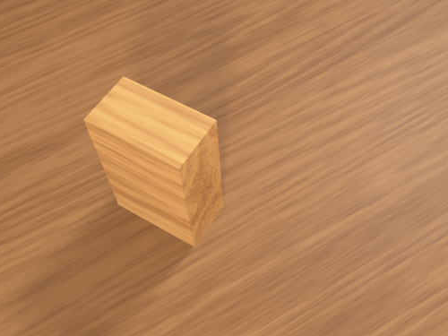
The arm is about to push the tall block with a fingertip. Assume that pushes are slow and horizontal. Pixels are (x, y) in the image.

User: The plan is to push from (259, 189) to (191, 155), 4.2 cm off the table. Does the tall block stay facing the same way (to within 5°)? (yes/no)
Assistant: no
